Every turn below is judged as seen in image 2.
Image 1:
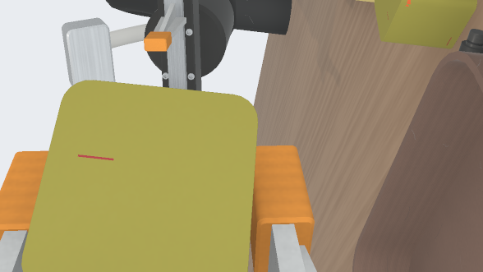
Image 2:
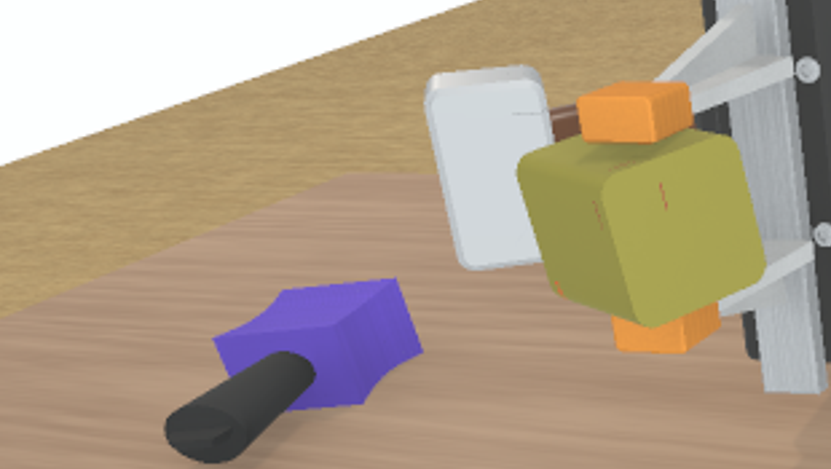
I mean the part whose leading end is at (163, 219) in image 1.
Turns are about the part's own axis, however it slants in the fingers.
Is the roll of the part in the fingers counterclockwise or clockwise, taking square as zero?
Counterclockwise
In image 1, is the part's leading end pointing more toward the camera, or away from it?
Away
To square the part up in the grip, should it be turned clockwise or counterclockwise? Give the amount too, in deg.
Clockwise, 8 degrees
